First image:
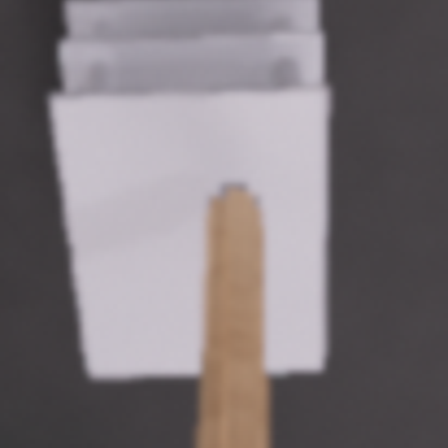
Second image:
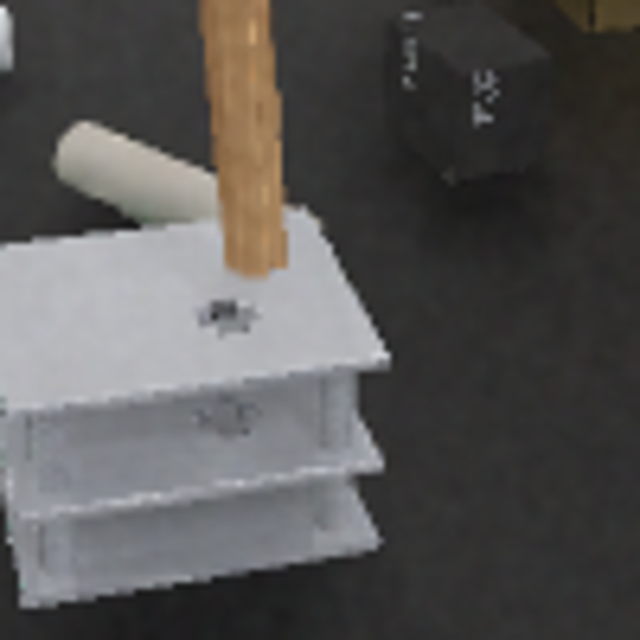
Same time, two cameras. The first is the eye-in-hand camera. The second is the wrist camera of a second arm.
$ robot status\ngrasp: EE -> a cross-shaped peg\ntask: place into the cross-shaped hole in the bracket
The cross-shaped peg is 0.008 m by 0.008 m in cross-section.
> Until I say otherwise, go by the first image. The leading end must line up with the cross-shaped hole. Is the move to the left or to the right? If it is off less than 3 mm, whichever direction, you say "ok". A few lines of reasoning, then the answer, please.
Leading end at (234, 212), cross-shaped hole at (233, 208)
Gap along the axis ≈ 7.9 mm
Pushed straight in, it lands at (233, 184)
Its miss has a component of 0.8 px to the right
Scale that way ≈ 6.52 px/mm
Offset = 0.8 / 6.52 = 0.1 mm
Answer: ok
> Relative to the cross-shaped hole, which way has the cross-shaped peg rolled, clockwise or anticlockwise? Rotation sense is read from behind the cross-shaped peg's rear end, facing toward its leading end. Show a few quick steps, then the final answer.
Across its leading end, its midline runs from (208, 206) to (260, 219)
Matched to the cross-shaped hole, that would run from (207, 213) to (261, 212)
So it's rolled about 18° clockwise
Answer: Clockwise
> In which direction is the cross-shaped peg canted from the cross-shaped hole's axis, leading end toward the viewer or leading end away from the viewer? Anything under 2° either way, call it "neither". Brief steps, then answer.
If it were straight, the cross-shaped peg would be seen about 31° from end-on
It's seen about 36° from end-on
Its rear end leans 36 - 31 = 5° away from the viewer, so its leading end points toward the viewer
Answer: Toward
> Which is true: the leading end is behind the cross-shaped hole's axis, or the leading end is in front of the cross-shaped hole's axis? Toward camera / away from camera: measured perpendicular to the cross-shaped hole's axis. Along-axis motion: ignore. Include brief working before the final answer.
The first image: leading end at (234, 212), cross-shaped hole at (233, 208)
The second image: leading end at (257, 263), cross-shaped hole at (227, 315)
Let g be the gap along the axis, d the offset away from the first image's camera, and s the offset to the right in the first image
s ≈ 0.1 mm
In the first image it looks 0.7 mm out along the axis: 0.52 g + 0.86 d = 0.7
In the second image it looks 7.0 mm out along the axis: 0.84 g - 0.12 d - 0.54 s = 7.0
Solving: g = 7.8 mm, d = -3.9 mm
Answer: In front
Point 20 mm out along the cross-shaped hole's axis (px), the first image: (234, 282)
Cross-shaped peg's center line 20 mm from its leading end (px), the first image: (233, 299)
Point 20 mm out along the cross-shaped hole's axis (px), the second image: (227, 185)
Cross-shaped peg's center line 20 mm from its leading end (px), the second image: (245, 127)
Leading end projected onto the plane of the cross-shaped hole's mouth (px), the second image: (256, 312)
